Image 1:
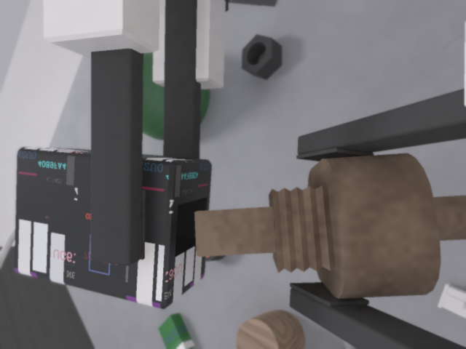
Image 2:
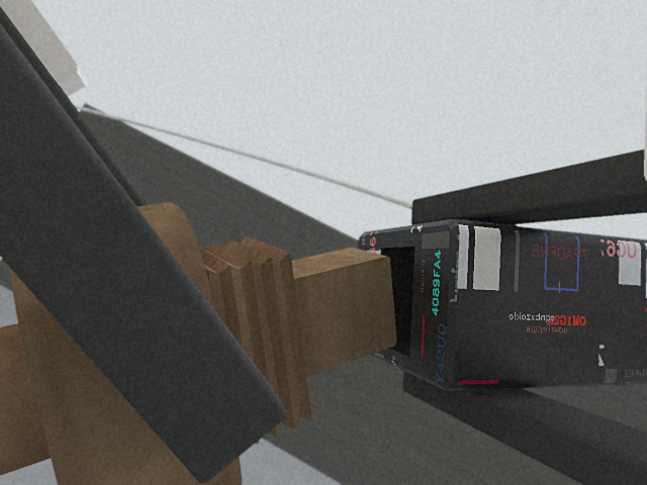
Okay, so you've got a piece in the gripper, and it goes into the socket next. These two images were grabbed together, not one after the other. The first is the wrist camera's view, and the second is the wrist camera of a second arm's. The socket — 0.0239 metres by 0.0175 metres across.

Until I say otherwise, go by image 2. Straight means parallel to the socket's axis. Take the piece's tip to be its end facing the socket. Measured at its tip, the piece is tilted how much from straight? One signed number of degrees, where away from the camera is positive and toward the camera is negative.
+8°
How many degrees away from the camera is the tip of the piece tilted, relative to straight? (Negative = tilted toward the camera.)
8°
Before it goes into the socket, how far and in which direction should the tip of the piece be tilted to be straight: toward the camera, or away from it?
8° toward the camera
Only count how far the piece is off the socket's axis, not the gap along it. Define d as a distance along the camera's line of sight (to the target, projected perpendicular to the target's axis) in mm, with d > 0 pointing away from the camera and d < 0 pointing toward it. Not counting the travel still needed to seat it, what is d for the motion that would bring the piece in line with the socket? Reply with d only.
-2.0
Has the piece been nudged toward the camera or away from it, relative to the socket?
Away from it
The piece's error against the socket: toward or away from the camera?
Away
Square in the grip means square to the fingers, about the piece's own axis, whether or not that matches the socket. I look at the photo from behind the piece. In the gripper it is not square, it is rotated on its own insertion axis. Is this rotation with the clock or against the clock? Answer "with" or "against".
with
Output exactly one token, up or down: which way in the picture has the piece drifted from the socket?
up
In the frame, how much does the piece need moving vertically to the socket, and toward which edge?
0.8 mm, toward the bottom edge
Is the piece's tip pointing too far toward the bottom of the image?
No
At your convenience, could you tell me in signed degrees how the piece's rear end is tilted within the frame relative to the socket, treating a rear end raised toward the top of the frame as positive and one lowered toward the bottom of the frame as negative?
-16°
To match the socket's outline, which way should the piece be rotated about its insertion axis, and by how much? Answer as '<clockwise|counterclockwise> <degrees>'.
counterclockwise 10
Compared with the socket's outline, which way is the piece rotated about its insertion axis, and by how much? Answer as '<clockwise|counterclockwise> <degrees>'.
clockwise 10
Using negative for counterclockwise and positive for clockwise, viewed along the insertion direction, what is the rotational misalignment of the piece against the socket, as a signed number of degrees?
+10°
